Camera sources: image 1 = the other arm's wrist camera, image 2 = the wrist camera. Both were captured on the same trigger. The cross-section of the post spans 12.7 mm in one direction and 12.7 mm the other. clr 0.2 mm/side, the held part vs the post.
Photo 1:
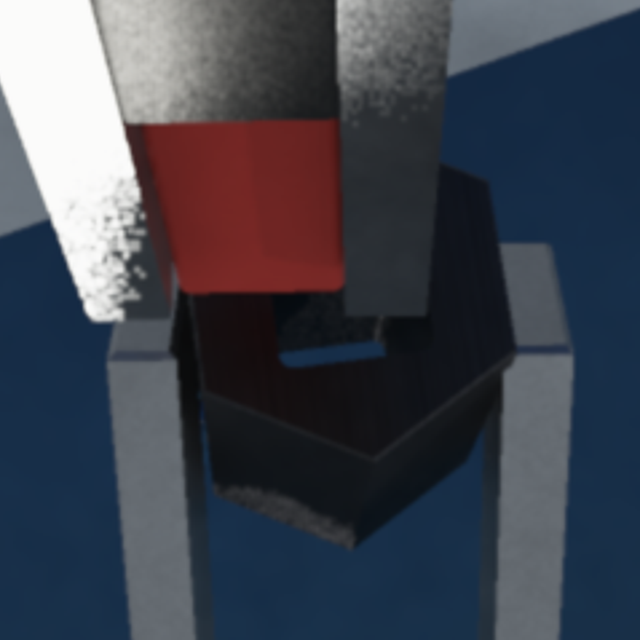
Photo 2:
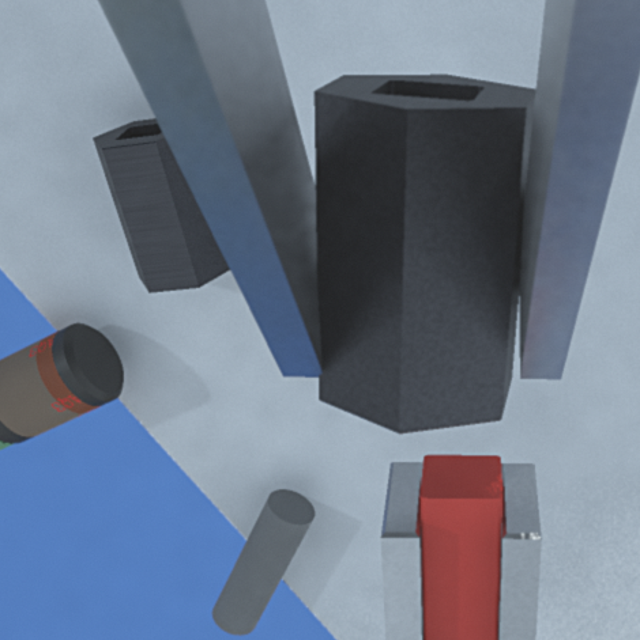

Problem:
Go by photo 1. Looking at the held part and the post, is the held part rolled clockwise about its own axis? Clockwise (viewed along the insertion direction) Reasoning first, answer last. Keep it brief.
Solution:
Across its leading end, its midline runs from (190, 304) to (503, 264)
Matched to the post, that would run from (188, 284) to (505, 284)
So it's rolled about 8° clockwise
=> Yes

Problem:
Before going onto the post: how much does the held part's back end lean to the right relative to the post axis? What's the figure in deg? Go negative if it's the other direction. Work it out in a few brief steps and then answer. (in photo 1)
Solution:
Leading end at (347, 284)
30 mm back along its center line: (335, 375)
If it were straight, that would be at (350, 396)
The difference has a component of 13.4 px to the left
At about 10.11 px/mm, that's 13.4 / 10.11 = 1.3 mm
Its back end leans asin(1.3 / 30) = 2° that way, so its leading end points to the right
=> -2

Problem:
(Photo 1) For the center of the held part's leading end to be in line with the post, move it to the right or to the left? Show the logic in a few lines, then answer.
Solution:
Leading end at (347, 284), post at (261, 214)
Gap along the axis ≈ 15.3 mm
Pushed straight on, it lands at (346, 211)
Its miss has a component of 84.8 px to the right
Scale that way ≈ 13.0 px/mm
Offset = 84.8 / 13.0 = 6.5 mm
=> Left

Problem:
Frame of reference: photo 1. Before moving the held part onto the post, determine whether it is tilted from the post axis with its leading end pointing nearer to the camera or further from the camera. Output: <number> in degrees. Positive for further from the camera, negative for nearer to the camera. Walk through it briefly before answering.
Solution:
Leading end at (347, 284)
30 mm back along its center line: (335, 375)
If it were straight, that would be at (350, 396)
The difference has a component of 20.9 px further from the camera
At about 9.6 px/mm, that's 20.9 / 9.6 = 2.2 mm
Its back end leans asin(2.2 / 30) = 4° that way, so its leading end points nearer to the camera
=> -4

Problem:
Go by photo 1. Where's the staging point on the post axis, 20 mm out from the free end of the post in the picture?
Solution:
(272, 306)

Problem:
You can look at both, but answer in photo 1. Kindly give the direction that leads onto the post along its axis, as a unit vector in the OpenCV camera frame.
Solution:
[-0.01, -0.27, -0.96]

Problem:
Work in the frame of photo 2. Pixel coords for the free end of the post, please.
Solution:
(461, 476)

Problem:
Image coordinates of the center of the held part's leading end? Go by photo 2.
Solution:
(418, 390)

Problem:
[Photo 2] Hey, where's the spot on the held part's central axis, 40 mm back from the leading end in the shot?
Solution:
(428, 113)

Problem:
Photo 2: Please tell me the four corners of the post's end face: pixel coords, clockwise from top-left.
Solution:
(423, 454), (501, 455), (502, 499), (420, 498)

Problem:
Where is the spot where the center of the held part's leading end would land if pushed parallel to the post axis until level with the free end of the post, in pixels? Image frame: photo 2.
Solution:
(420, 475)
